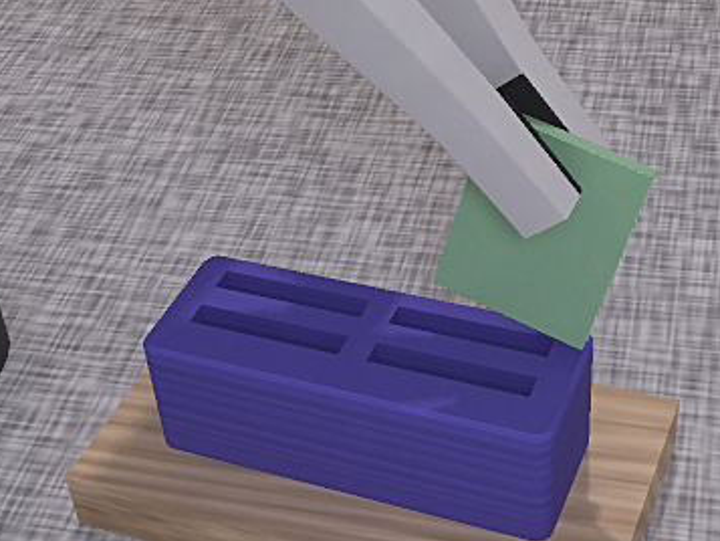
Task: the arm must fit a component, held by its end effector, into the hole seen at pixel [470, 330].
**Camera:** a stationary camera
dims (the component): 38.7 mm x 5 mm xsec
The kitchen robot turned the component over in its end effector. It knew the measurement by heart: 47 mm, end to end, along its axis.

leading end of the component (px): (509, 312)
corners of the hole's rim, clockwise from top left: (398, 306), (555, 338), (547, 357), (388, 323)
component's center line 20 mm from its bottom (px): (535, 242)
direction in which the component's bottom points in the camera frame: [-0.24, 0.80, 0.55]
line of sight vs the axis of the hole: 49°
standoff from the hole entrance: 8.0 mm
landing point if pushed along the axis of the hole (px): (509, 337)
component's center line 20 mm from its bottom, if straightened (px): (508, 245)
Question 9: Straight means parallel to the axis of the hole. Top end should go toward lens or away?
toward
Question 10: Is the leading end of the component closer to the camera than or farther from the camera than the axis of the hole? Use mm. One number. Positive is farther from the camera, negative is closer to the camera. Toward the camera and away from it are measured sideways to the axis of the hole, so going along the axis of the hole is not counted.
-2.7
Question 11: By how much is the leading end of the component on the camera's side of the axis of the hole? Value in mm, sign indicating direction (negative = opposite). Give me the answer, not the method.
2.7
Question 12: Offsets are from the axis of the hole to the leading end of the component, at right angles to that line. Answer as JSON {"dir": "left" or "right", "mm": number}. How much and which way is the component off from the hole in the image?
{"dir": "right", "mm": 9.4}
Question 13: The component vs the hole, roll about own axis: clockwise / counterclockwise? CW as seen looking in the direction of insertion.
clockwise
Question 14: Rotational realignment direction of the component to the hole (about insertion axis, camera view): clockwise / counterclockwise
counterclockwise
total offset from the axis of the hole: 9.7 mm
